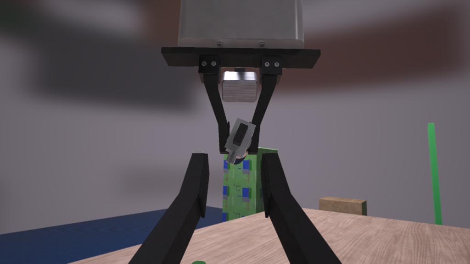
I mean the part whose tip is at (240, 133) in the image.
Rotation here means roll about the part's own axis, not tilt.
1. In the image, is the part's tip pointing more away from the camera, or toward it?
Toward

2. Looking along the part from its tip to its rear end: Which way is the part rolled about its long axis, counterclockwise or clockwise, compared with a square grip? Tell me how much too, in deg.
Clockwise, 22 degrees

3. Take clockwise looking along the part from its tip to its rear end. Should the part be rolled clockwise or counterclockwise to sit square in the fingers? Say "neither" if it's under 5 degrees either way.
Counterclockwise
